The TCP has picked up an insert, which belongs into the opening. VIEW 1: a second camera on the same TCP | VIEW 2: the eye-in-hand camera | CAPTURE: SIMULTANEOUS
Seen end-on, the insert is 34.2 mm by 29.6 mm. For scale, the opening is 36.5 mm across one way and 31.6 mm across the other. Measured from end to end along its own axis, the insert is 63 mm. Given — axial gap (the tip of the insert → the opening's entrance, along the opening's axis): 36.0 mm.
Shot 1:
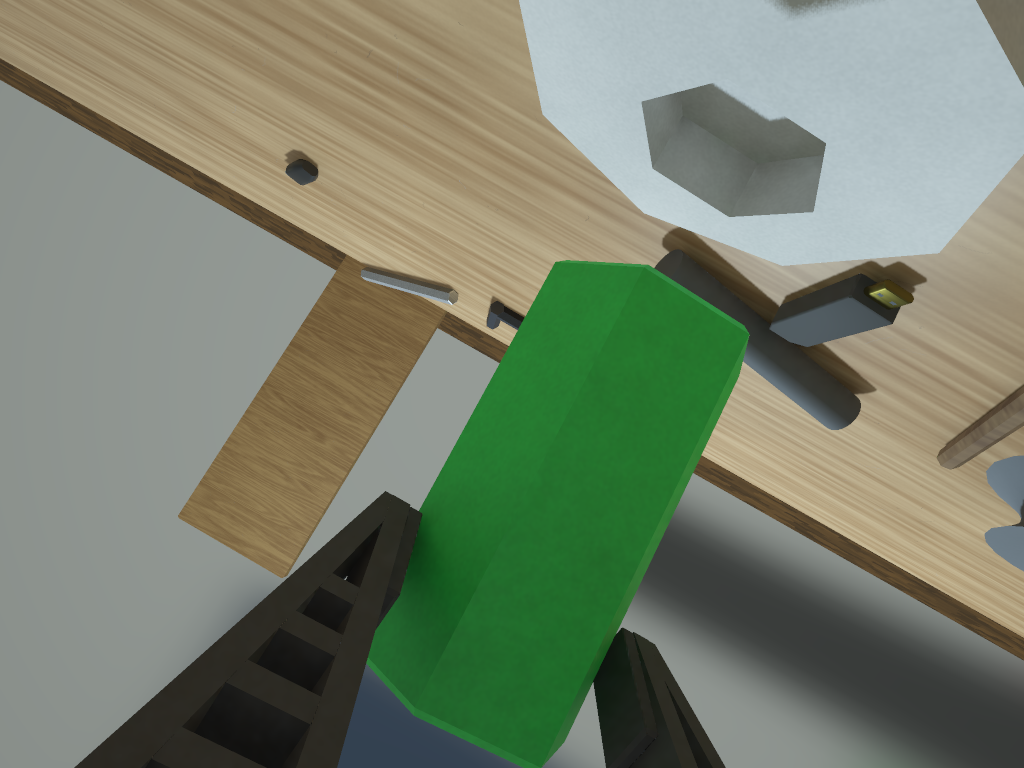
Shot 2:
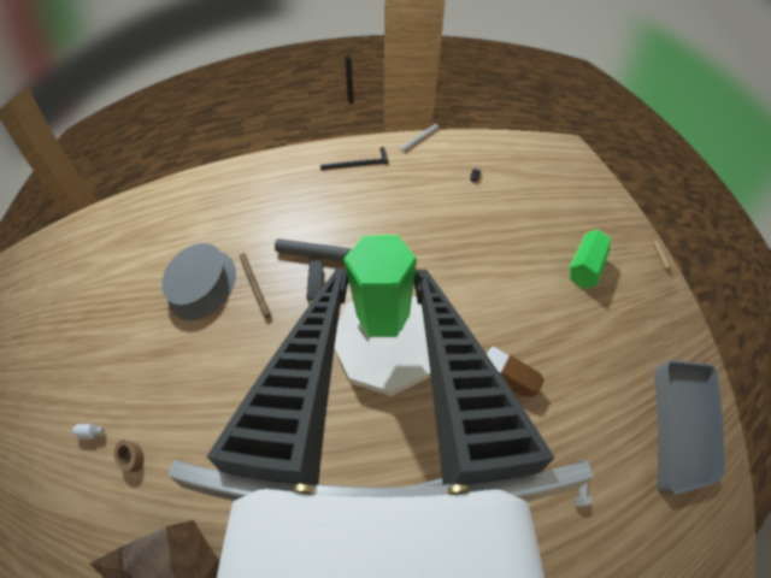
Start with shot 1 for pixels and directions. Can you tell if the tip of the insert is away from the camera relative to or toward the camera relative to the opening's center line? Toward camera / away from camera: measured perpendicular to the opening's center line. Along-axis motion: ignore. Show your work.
Shot 1: tip at (653, 313), opening at (728, 157)
Shot 2: tip at (383, 316), opening at (381, 325)
Let g be the gap along the axis, d the offset away from shot 1's camera, and s the offset to the right in shot 1
s ≈ 1.4 mm
In shot 1 it looks 24.2 mm out along the axis: 0.83 g + 0.56 d = 24.2
In shot 2 it looks 5.8 mm out along the axis: 0.41 g + 0.88 d - 0.25 s = 5.8
Solving: g = 35.6 mm, d = -9.6 mm
Answer: Toward

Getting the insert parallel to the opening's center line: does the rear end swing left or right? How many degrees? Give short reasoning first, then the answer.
Tip at (653, 313)
50 mm back along its center line: (499, 614)
If it were straight, that would be at (491, 610)
The difference has a component of 8.8 px right
At about 7.18 px/mm, that's 8.8 / 7.18 = 1.2 mm
Its rear end leans asin(1.2 / 50) = 1° that way, so its tip points left
Answer: Left, 1 degree

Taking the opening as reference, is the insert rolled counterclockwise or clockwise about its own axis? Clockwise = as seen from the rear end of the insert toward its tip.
Clockwise

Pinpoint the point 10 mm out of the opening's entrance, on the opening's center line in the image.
(703, 203)

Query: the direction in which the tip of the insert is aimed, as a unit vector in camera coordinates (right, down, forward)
[0.47, -0.87, 0.17]

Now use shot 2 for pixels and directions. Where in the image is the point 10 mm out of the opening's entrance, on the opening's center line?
(381, 320)

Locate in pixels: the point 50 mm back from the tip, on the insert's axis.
(381, 272)

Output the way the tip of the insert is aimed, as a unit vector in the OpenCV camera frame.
[0.01, 0.51, 0.86]

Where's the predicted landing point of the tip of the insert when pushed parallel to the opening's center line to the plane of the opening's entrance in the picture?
(382, 337)

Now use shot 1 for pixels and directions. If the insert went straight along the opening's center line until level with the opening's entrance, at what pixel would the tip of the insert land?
(754, 128)
